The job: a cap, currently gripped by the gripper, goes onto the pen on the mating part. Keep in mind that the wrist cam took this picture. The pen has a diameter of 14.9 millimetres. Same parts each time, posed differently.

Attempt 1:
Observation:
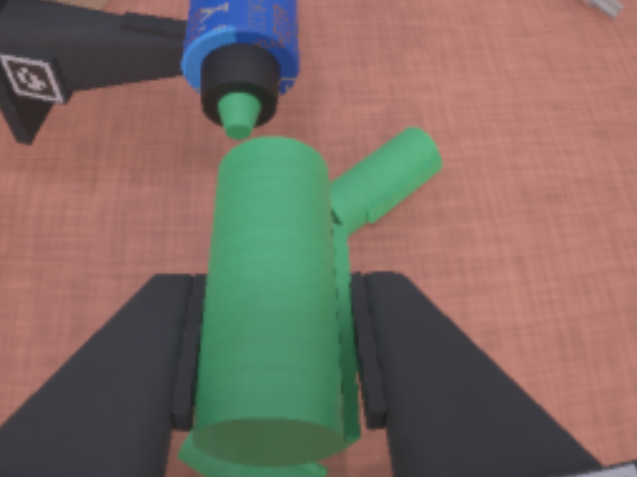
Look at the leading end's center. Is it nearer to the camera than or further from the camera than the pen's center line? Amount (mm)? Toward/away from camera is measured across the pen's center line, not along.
further, 6.4 mm

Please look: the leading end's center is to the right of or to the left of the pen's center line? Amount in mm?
right, 6.1 mm
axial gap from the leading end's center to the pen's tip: 4.6 mm

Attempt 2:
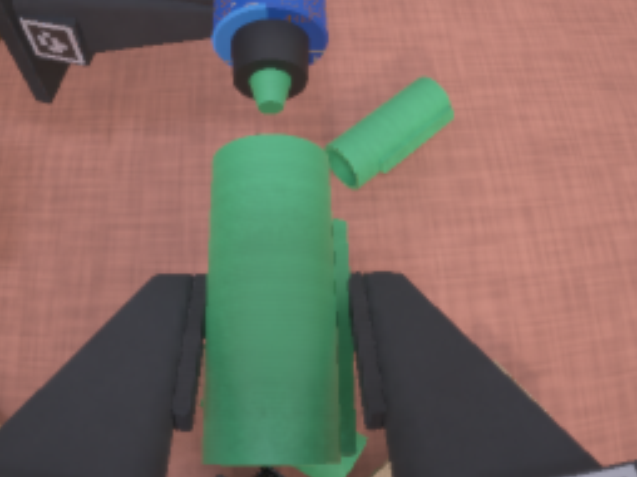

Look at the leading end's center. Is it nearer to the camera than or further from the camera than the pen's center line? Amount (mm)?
0.0 mm

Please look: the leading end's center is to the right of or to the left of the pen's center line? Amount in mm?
0.0 mm
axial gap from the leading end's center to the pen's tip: 10.6 mm
